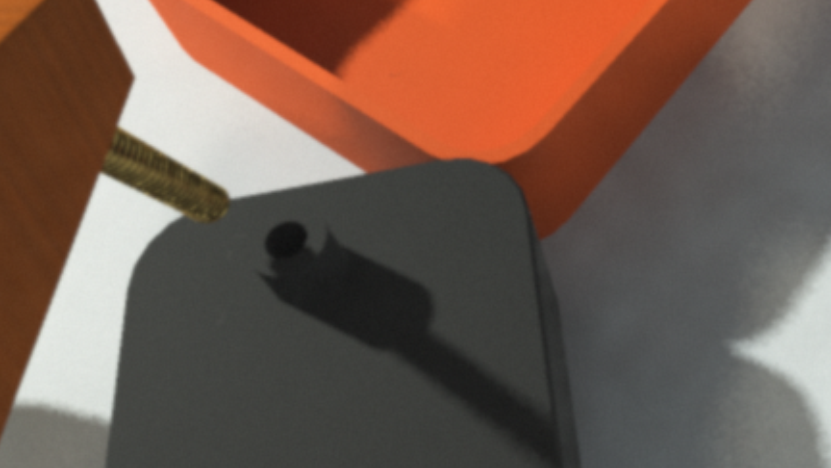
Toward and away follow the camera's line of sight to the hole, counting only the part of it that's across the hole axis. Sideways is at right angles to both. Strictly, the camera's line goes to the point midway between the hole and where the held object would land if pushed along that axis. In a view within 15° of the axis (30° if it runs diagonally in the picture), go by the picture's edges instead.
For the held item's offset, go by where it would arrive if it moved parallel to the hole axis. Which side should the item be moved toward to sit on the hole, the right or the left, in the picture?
right
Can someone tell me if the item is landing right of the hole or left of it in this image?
It's landing left of it.
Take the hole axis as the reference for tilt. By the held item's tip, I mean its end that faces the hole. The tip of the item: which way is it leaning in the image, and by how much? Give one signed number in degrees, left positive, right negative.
-10.2°
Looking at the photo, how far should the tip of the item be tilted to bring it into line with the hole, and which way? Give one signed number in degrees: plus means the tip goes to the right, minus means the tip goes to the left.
-10.2°
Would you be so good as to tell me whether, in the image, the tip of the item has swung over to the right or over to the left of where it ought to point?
It has swung 10.2° over to the right.
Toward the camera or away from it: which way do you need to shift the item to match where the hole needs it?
Toward
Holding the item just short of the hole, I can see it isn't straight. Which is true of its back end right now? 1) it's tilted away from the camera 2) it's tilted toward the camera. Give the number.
2
